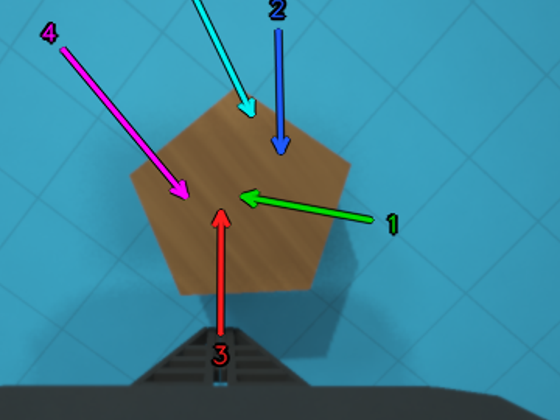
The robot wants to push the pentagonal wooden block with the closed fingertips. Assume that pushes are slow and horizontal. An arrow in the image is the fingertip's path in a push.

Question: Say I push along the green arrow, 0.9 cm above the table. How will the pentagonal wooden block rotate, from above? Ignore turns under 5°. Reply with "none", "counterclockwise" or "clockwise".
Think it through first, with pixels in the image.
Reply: The push goes from (370, 220) to (243, 196).
In the image, it goes mostly left.
The center of mass is at (239, 196).
The push's line passes through the center of mass.
Pushing left, through the center of mass, slides it with almost no turn.
Answer: none
